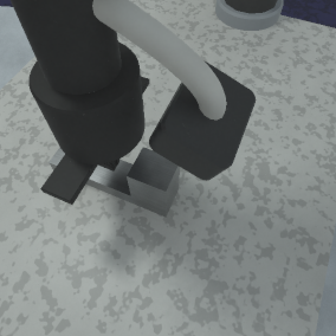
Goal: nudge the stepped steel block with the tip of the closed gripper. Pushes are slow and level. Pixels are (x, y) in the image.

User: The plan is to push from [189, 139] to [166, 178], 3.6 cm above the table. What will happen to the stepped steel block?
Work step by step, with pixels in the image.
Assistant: In the image, it goes mostly down.
The center of mass is at [128, 177]. Projected to the push's height, it's at [125, 167].
The push's line passes right of the center of mass.
Pushing down, right of the center of mass, turns it clockwise.
Answer: It slides, and turns clockwise by about 20° (seen from above).
